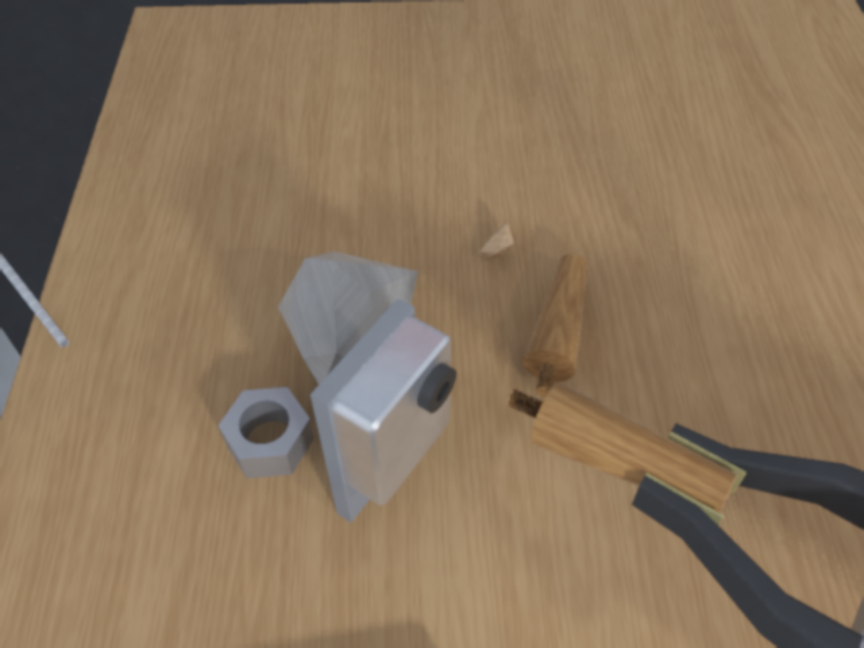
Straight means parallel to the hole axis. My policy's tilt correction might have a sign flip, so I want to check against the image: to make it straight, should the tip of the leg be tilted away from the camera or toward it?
The tip should be tilted toward the camera.

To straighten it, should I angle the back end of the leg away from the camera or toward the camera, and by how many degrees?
Away from the camera, 3.6 degrees

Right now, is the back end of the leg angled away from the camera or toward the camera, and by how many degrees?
Toward the camera, 3.6 degrees

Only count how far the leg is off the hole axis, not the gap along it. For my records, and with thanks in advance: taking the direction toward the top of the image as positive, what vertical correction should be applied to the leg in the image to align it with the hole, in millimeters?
-12 mm

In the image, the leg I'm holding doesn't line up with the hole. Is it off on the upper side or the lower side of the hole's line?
upper

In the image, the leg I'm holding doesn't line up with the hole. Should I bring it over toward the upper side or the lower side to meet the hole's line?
lower

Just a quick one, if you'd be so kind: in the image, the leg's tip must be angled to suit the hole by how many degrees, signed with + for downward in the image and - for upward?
-4.5°

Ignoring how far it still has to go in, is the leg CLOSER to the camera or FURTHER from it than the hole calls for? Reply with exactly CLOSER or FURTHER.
FURTHER
